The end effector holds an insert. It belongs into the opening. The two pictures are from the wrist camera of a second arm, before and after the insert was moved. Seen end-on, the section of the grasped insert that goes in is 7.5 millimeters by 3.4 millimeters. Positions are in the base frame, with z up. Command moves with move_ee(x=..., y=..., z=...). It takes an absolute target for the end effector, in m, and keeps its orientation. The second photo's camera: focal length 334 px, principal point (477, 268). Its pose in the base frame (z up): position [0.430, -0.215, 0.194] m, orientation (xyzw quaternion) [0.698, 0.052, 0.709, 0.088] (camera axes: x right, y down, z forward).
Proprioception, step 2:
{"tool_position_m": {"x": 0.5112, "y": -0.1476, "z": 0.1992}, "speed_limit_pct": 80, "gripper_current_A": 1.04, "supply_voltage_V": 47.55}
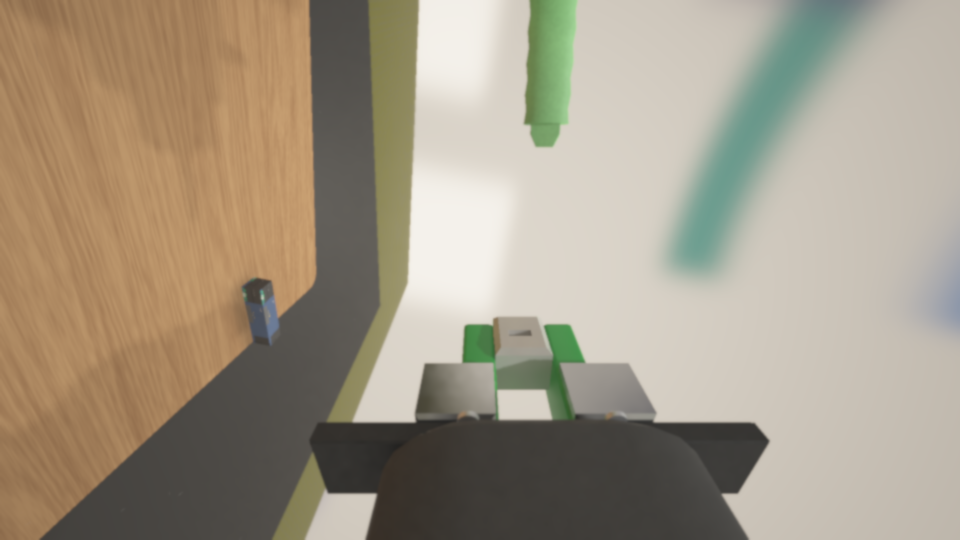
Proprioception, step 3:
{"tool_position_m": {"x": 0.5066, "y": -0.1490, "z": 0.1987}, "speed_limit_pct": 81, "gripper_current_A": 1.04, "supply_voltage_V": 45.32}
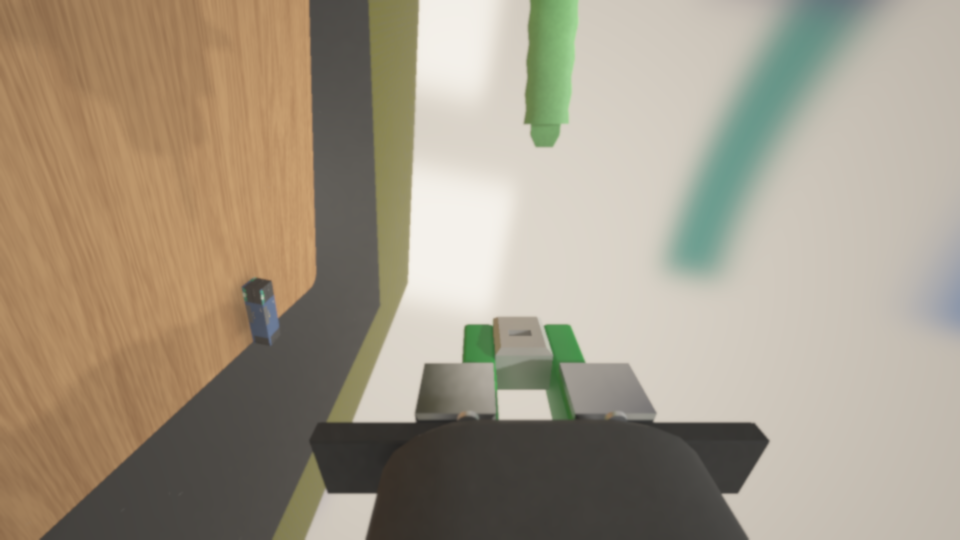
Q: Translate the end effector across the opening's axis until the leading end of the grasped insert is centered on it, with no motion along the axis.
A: move_ee(x=0.5096, y=-0.1485, z=0.1956)
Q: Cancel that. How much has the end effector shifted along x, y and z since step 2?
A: {"x": -0.0046, "y": -0.0014, "z": -0.0005}
